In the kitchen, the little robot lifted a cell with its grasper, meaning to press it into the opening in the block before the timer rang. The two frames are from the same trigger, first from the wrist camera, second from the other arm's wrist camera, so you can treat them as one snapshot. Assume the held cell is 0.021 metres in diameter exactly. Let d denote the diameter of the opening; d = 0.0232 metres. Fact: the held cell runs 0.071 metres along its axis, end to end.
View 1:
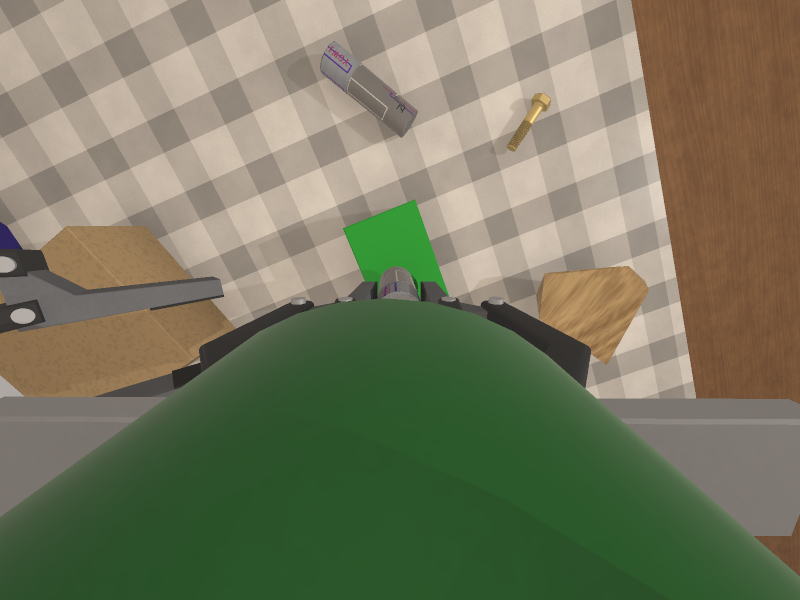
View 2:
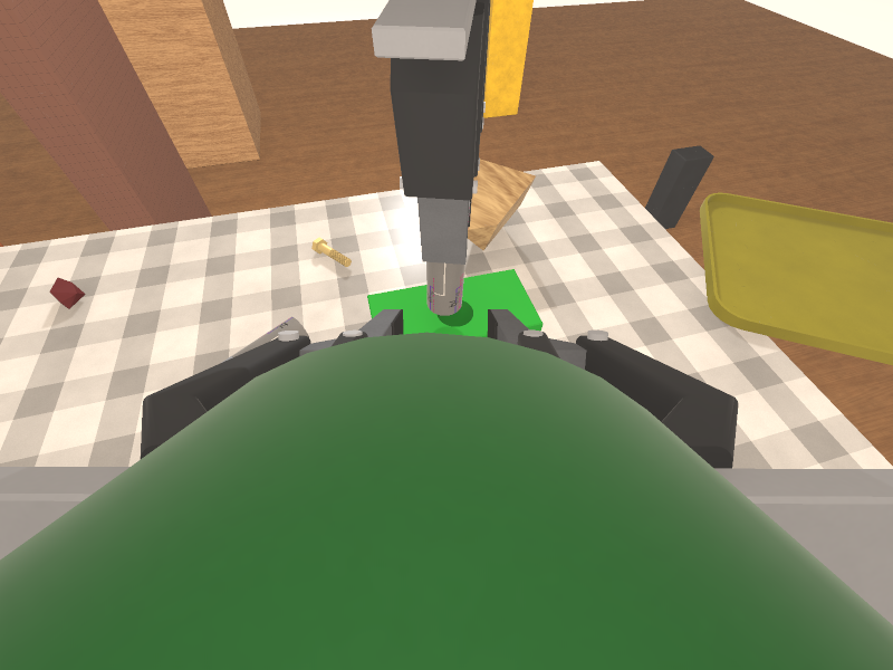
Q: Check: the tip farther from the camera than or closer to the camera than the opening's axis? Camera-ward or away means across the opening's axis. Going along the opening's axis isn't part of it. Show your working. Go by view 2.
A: View 2: tip at (444, 303), opening at (455, 312)
View 1: tip at (396, 282), opening at (401, 288)
Let g be the gap along the axis, d the offset away from view 2's camera, and s the offset to the right in view 2
s ≈ -6.8 mm
In view 2 it looks 5.4 mm out along the axis: 0.66 g + 0.75 d + 0.02 s = 5.4
In view 1 it looks -3.0 mm across the axis (right is positive): 1.0 d + 0.01 s = -3.0
Solving: g = 11.7 mm, d = -2.9 mm
Answer: Closer
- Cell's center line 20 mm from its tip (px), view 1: (397, 289)
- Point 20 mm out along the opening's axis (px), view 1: (401, 295)
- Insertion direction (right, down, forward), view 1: [-0.01, -0.25, 0.97]
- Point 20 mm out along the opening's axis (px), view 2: (456, 290)
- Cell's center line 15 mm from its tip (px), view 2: (445, 285)
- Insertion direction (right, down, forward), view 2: [-0.01, 0.61, 0.79]
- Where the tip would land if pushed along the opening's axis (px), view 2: (444, 315)
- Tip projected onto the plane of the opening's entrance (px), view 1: (396, 279)
